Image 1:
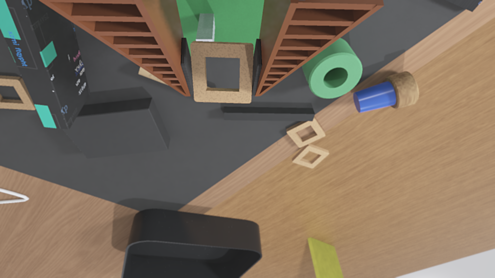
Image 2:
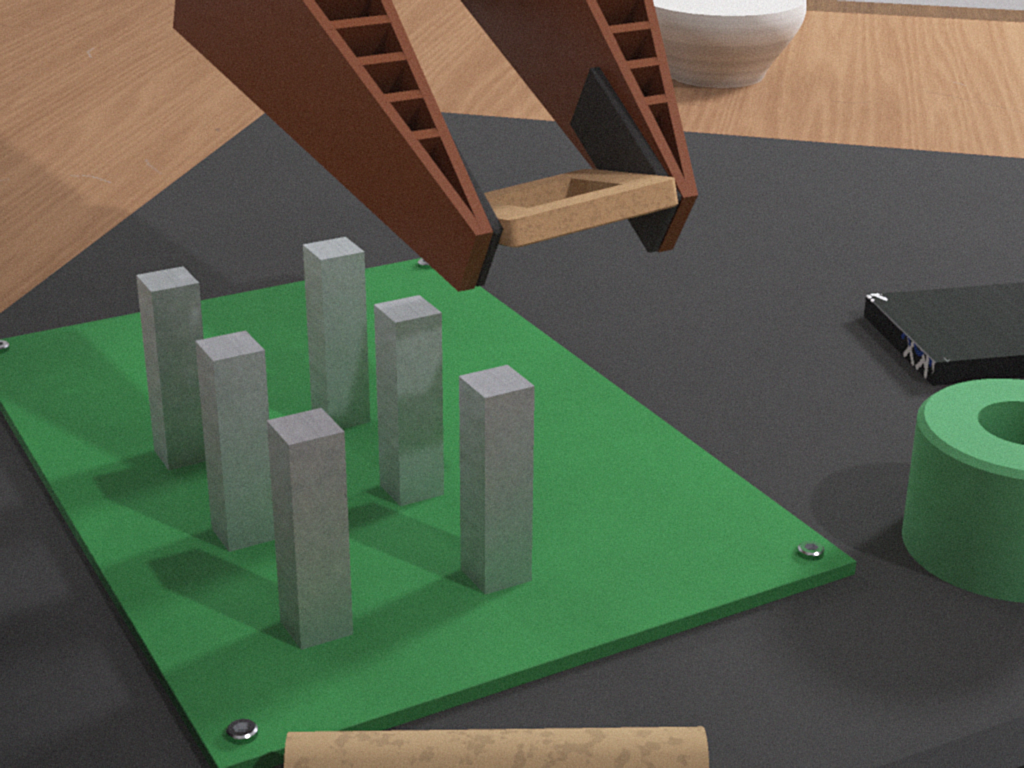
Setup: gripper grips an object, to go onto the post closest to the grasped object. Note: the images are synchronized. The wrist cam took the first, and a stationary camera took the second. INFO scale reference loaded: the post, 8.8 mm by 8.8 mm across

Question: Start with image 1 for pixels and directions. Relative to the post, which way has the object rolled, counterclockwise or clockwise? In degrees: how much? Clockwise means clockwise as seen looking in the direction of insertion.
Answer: 1 degree clockwise

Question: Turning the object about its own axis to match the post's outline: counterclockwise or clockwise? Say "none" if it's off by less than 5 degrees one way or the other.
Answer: none

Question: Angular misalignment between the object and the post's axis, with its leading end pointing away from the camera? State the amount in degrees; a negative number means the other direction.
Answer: +14

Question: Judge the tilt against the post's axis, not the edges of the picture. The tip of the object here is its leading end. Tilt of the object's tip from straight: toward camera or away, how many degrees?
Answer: Away, 14°

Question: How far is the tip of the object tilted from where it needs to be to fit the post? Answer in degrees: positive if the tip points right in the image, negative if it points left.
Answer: +5°

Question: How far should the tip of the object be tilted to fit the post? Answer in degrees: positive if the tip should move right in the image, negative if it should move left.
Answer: -5°

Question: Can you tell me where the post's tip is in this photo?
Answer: (204, 47)

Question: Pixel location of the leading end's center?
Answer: (223, 72)

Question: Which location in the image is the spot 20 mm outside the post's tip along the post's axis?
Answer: (202, 66)

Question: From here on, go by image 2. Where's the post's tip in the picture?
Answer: (496, 381)

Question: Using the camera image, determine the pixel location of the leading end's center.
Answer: (554, 218)

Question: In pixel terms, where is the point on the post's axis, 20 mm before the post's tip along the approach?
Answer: (496, 263)

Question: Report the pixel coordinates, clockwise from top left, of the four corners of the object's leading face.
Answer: (434, 232), (588, 193), (681, 205), (515, 248)

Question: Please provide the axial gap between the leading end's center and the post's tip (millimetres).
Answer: 25.5

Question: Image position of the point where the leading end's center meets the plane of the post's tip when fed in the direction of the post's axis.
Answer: (551, 368)

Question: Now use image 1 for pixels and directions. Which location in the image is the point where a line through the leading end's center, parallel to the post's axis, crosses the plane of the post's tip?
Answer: (223, 47)
